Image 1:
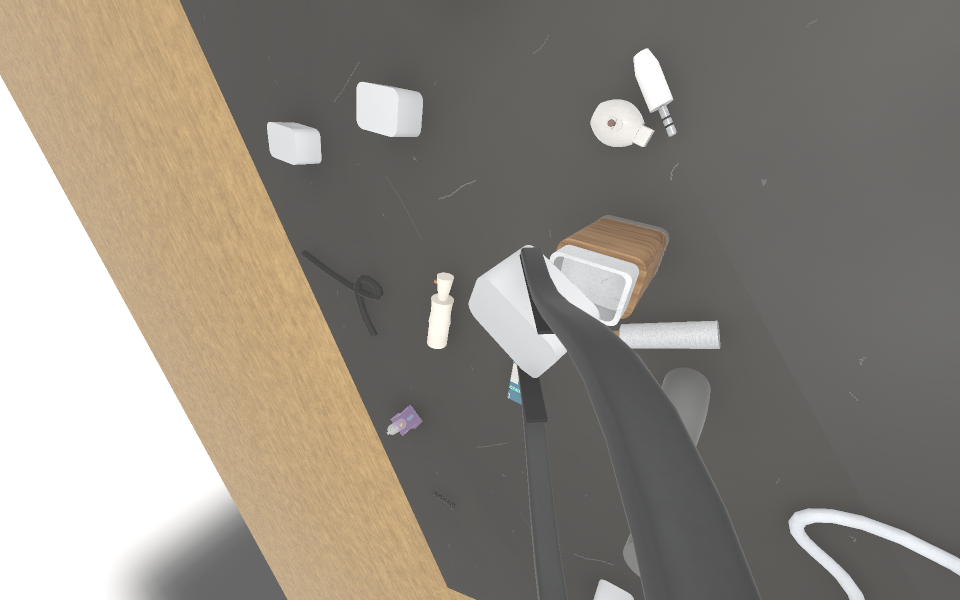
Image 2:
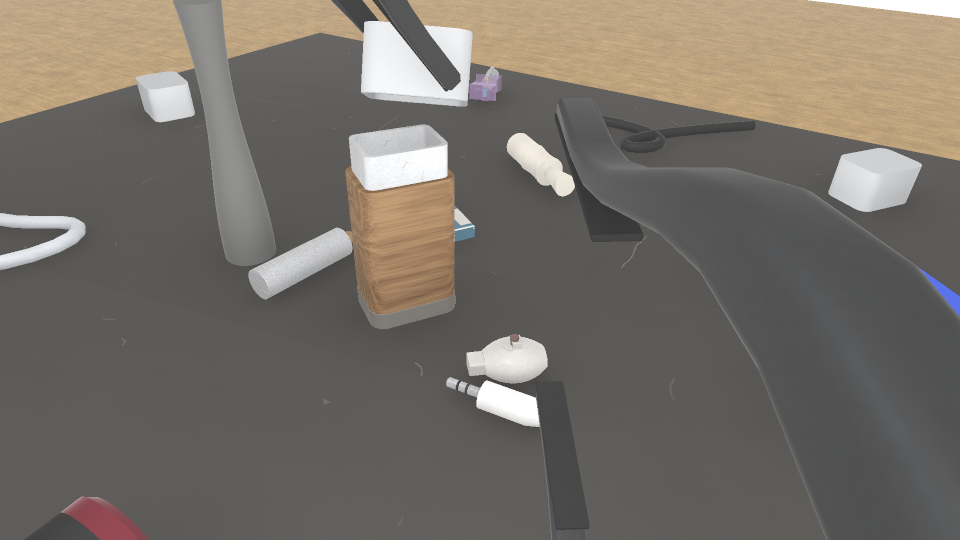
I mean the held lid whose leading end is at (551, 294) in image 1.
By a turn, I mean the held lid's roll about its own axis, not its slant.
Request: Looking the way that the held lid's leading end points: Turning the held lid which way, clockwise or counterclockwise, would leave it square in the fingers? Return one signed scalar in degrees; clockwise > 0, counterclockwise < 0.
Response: -25
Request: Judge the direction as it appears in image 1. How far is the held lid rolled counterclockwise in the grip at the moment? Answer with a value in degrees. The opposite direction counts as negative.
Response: -25
